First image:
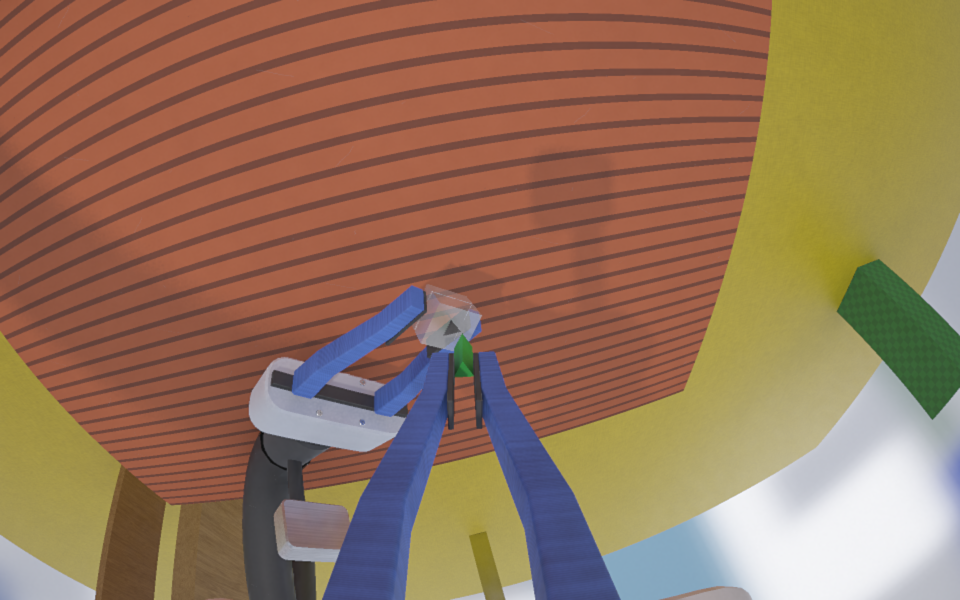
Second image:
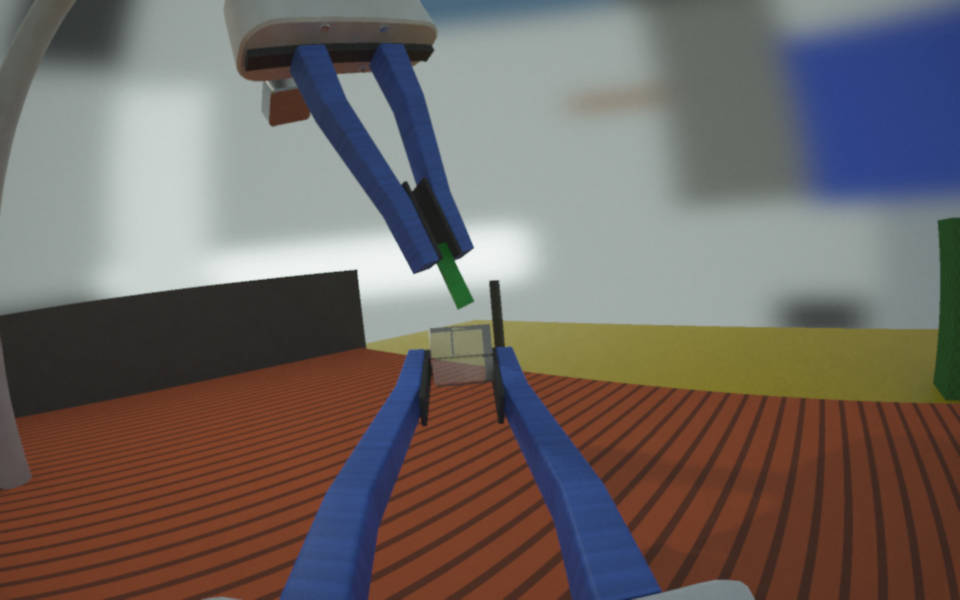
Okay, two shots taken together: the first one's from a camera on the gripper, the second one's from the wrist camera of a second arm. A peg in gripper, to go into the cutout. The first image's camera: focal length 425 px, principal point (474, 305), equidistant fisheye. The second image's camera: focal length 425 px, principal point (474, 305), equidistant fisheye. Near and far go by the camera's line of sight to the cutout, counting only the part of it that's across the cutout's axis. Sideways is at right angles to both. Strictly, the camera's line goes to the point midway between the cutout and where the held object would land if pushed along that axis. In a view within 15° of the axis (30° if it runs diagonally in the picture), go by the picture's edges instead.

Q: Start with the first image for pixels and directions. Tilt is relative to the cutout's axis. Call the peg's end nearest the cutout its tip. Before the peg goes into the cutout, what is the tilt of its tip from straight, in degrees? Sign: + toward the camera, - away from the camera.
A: -16.4°
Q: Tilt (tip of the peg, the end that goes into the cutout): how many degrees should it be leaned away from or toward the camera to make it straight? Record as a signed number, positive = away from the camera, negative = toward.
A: -16.4°
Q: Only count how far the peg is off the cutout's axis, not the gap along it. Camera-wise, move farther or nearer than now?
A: Nearer
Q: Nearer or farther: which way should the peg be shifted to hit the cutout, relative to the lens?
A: Nearer
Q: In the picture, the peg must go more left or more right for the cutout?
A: More left
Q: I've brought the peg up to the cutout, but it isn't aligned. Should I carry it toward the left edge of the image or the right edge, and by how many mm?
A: The left edge, 0.9 mm
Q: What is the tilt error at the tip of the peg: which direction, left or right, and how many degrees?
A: Right, 13.5°
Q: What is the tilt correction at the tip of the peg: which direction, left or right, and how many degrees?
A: Left, 13.5°
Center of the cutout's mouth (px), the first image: (451, 329)
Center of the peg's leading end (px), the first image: (462, 342)
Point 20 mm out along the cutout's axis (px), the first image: (465, 350)
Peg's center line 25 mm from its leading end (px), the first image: (463, 367)
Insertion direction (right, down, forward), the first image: [-0.36, -0.44, 0.82]
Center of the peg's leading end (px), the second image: (464, 306)
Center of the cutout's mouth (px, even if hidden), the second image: (457, 328)
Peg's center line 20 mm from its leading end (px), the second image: (444, 265)
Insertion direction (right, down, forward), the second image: [0.09, 0.99, -0.14]
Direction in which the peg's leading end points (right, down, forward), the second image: [0.43, 0.90, -0.05]
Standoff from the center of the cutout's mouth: 9.3 mm
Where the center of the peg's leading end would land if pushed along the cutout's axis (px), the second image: (465, 327)
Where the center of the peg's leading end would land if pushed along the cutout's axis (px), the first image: (456, 333)
